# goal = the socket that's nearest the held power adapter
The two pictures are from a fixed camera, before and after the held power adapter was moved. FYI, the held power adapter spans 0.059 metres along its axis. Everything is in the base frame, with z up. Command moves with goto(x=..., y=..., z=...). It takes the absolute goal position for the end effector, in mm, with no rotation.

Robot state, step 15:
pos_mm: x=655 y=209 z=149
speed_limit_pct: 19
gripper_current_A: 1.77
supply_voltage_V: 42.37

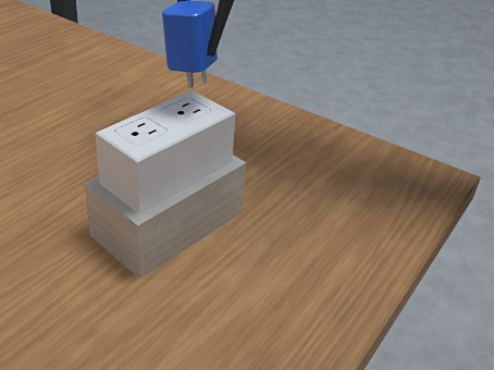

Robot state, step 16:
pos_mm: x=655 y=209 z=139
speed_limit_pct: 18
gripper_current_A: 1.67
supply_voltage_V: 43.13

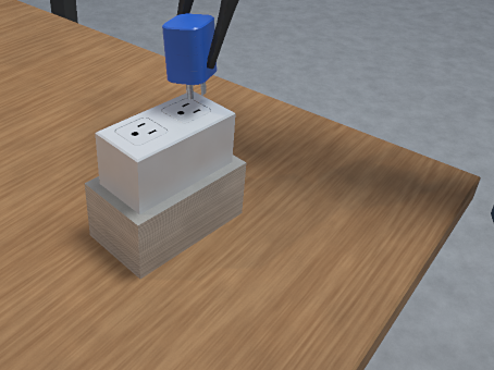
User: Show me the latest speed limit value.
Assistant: 18%
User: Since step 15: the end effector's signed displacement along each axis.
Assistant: x=0 y=0 z=-10
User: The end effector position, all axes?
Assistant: x=655 y=209 z=139
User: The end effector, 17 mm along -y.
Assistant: goto(x=655, y=192, z=139)
